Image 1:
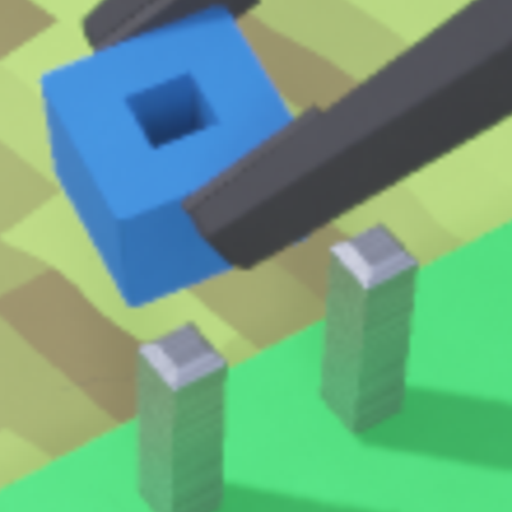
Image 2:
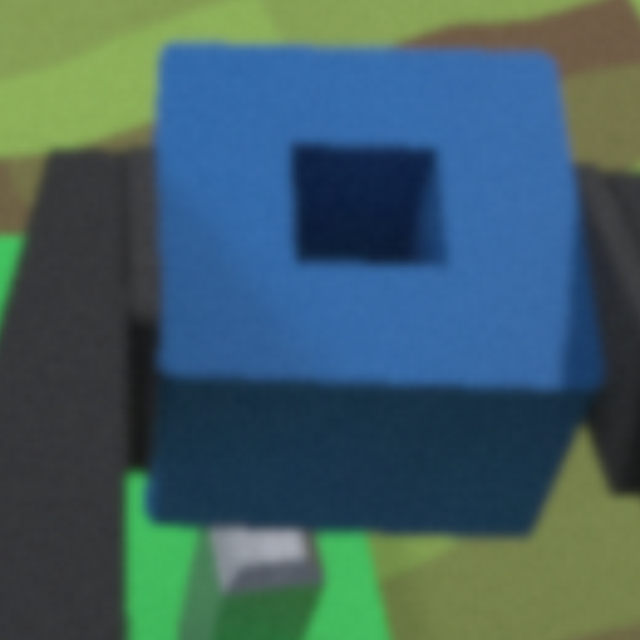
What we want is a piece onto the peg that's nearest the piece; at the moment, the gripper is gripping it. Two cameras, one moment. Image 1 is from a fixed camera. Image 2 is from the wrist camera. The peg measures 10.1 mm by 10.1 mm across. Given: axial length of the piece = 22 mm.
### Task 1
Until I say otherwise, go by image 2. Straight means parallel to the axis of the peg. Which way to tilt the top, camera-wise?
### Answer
Toward the camera.

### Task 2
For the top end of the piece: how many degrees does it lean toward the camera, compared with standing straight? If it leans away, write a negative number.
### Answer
-5°

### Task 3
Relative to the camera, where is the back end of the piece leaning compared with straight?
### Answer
Away from the camera

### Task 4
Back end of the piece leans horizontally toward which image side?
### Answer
Left

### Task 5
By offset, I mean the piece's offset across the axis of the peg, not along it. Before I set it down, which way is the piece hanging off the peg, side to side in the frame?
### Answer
Right

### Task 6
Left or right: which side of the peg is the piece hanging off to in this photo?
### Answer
right

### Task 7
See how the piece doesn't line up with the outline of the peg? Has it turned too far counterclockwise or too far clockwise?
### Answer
clockwise

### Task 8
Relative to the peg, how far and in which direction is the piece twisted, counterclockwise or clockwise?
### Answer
It's twisted 10° clockwise.
